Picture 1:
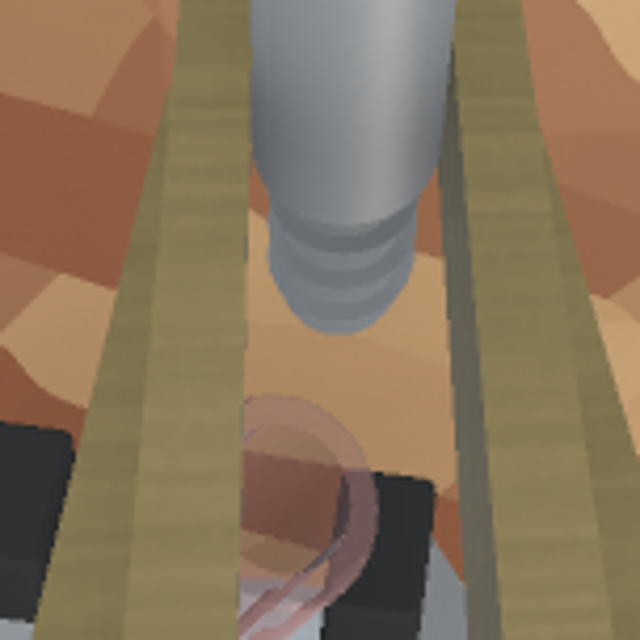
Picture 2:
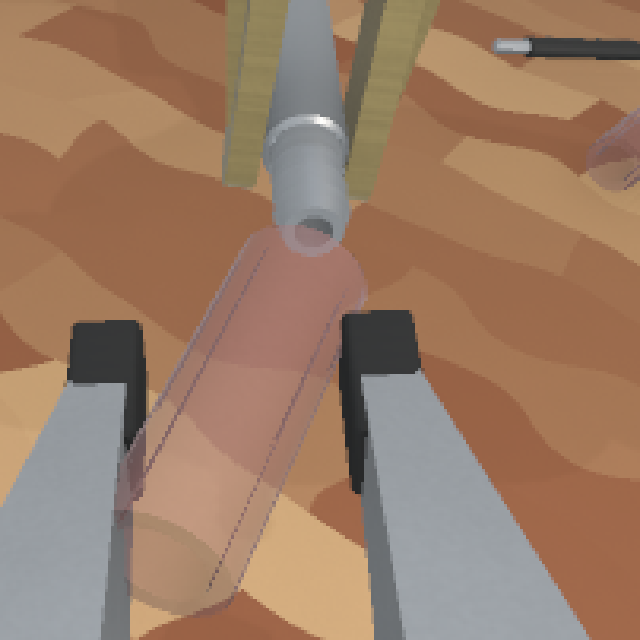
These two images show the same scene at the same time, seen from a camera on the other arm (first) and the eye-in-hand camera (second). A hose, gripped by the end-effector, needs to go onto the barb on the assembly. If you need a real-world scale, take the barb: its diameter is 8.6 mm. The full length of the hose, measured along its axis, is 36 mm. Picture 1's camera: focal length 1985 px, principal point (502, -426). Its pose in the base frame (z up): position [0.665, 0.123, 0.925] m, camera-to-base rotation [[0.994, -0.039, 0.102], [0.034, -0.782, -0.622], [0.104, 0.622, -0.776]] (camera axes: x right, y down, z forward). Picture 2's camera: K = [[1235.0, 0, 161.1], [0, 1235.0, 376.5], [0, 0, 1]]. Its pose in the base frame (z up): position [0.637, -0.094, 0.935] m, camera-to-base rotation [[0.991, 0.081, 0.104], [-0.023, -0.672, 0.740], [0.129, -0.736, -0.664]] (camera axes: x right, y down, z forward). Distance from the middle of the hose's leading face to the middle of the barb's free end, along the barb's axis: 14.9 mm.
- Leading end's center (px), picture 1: (284, 497)
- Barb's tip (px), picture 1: (339, 282)
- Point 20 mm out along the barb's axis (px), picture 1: (332, 437)
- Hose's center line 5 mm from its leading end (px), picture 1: (255, 525)
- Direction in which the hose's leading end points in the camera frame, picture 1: [0.43, -0.64, -0.63]
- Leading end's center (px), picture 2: (302, 276)
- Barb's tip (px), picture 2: (313, 232)
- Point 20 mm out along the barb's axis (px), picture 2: (326, 359)
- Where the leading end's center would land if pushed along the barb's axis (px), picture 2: (294, 184)
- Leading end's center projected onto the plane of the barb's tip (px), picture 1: (285, 382)

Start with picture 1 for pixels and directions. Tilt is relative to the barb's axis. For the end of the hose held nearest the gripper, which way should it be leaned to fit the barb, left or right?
right

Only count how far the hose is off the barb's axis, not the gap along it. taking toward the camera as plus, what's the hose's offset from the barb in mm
+6 mm

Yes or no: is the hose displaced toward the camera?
Yes

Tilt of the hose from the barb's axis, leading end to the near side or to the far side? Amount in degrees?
4° to the near side

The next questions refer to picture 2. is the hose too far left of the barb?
yes

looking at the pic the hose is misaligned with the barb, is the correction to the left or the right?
to the right
